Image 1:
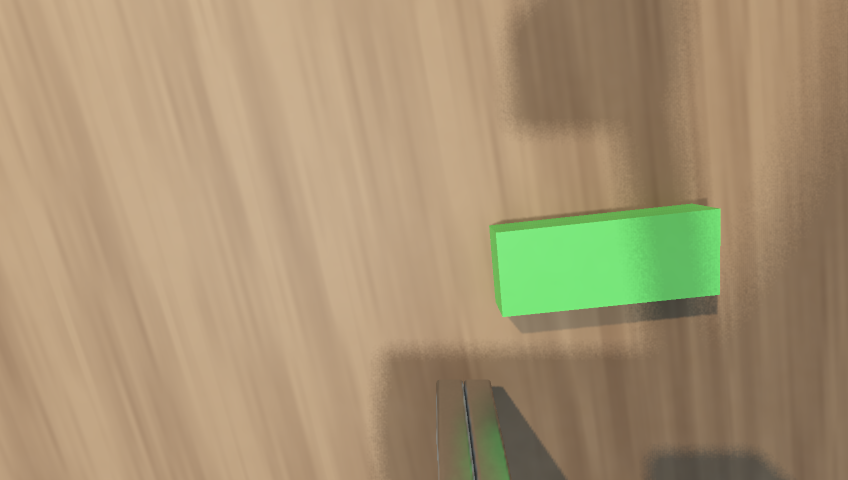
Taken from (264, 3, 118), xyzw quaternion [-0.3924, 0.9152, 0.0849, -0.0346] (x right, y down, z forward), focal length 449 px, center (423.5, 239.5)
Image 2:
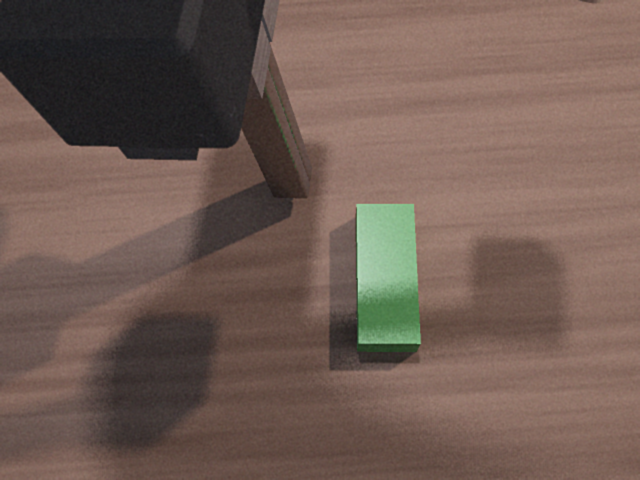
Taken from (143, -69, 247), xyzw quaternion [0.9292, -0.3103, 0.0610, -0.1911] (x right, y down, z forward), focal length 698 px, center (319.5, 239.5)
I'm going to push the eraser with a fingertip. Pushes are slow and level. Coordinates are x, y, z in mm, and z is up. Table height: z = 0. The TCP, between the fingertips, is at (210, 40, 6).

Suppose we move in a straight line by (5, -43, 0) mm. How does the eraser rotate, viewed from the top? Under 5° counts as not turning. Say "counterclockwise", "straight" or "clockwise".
clockwise

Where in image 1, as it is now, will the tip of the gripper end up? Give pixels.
(572, 281)
